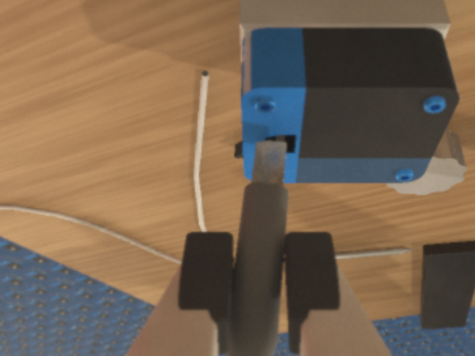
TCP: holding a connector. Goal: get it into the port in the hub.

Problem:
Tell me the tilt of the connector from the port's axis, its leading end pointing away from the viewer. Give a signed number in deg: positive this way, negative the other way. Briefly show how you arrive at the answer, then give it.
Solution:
Leading end at [271, 149]
30 mm back along its center line: [258, 269]
If it were straight, that would be at [273, 270]
The difference has a component of 0.2 px toward the viewer
At about 1.68 px/mm, that's 0.2 / 1.68 = 0.1 mm
Its rear end leans asin(0.1 / 30) = 0° that way
So: 0
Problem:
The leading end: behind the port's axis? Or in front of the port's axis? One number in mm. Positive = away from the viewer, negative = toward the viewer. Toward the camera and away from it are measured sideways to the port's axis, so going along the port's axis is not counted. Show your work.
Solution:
Leading end at [271, 149], port at [280, 144]
Gap along the axis ≈ 3.1 mm
Pushed straight in, it lands at [271, 138]
Its miss has a component of 6.1 px toward the viewer
Scale that way ≈ 2.16 px/mm
Offset = 6.1 / 2.16 = 2.8 mm
So: -2.8
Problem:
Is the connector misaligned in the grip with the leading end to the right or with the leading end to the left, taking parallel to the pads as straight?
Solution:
right
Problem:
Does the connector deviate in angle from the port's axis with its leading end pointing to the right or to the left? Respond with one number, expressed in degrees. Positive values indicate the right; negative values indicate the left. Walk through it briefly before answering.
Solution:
Leading end at [271, 149]
30 mm back along its center line: [258, 269]
If it were straight, that would be at [273, 270]
The difference has a component of 14.3 px to the left
At about 4.73 px/mm, that's 14.3 / 4.73 = 3.0 mm
Its rear end leans asin(3.0 / 30) = 6° that way, so its leading end points to the right
So: 6
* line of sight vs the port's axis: 58°
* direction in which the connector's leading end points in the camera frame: [0.10, -0.79, 0.60]
